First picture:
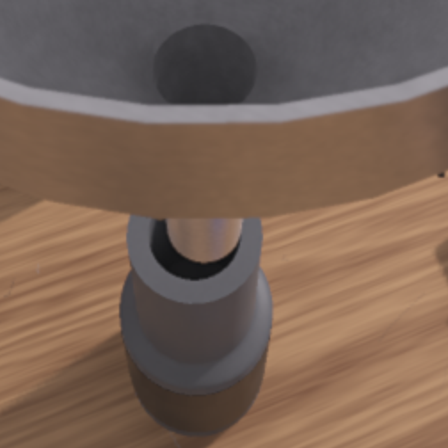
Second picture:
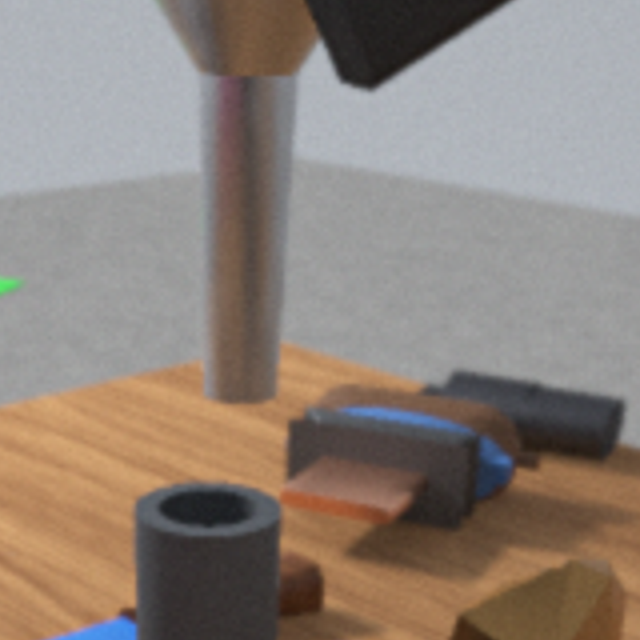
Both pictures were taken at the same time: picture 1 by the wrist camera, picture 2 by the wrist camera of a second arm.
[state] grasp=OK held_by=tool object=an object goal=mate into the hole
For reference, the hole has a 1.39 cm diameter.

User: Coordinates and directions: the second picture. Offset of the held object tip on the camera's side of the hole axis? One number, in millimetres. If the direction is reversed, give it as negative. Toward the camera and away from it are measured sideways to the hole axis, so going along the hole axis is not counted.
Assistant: -3.2

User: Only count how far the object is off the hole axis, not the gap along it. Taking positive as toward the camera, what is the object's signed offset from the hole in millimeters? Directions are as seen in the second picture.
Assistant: -3.2 mm

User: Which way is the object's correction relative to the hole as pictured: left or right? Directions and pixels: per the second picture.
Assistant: Left
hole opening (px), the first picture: (194, 233)
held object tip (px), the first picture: (204, 224)
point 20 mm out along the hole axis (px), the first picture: (193, 173)
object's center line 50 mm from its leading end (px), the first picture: (204, 10)
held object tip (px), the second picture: (240, 393)
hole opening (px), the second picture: (208, 507)
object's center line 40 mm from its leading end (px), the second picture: (248, 69)
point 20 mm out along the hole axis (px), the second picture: (209, 364)
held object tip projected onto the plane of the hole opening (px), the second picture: (237, 499)
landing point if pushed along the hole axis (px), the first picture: (204, 267)

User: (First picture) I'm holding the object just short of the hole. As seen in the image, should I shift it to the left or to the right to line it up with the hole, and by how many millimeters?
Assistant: To the left, 1.4 mm

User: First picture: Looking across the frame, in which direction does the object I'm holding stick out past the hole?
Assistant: To the right.
